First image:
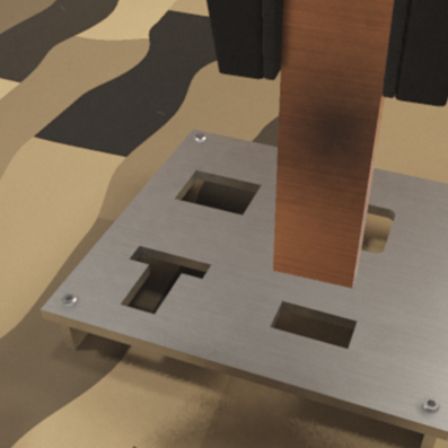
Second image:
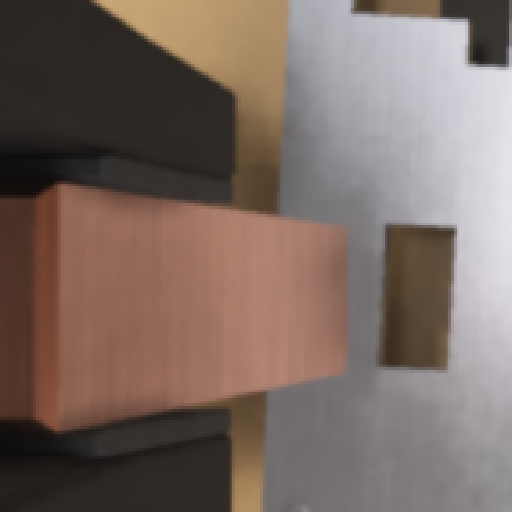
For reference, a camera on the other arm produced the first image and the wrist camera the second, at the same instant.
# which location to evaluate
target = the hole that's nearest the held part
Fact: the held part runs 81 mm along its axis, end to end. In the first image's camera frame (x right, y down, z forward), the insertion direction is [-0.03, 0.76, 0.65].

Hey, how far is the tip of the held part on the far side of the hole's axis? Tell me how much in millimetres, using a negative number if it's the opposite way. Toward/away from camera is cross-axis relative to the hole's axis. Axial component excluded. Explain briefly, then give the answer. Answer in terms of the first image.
The first image: leading end at [315, 272], hole at [313, 324]
The second image: leading end at [319, 299], hole at [416, 297]
Let g be the gap along the axis, d the offset away from the first image's camera, and s the offset to the right in the first image
s ≈ -0.9 mm
In the first image it looks 12.2 mm out along the axis: 0.67 g + 0.74 d = 12.2
In the second image it looks 12.4 mm out along the axis: 0.22 g - 0.97 d - 0.13 s = 12.4
Solving: g = 25.7 mm, d = -6.8 mm
Final answer: -6.8
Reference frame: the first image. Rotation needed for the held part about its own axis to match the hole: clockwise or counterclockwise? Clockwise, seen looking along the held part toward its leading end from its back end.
Clockwise
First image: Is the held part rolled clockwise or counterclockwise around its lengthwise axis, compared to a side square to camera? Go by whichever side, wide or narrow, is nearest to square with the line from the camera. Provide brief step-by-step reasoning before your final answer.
Across its leading end, its midline runs from [282, 264] to [349, 279]
Square to the camera, that would run from [280, 268] to [350, 275]
So it's rolled about 10° clockwise
Final answer: Clockwise
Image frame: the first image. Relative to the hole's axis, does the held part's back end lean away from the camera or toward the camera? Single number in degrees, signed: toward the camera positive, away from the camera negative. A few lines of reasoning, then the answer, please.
If it were straight, the held part would be seen about 47° from end-on
It's seen about 47° from end-on
Its back end leans 47 - 47 = 0°
Final answer: 0
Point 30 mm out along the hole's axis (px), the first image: [322, 240]
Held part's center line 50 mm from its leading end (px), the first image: [334, 79]
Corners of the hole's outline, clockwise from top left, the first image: [282, 300], [357, 321], [348, 349], [269, 327]
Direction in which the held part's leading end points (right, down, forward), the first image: [-0.03, 0.76, 0.65]
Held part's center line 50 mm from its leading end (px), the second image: [165, 303]
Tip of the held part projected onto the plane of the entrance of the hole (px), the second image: [370, 298]
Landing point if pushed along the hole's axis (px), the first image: [308, 343]
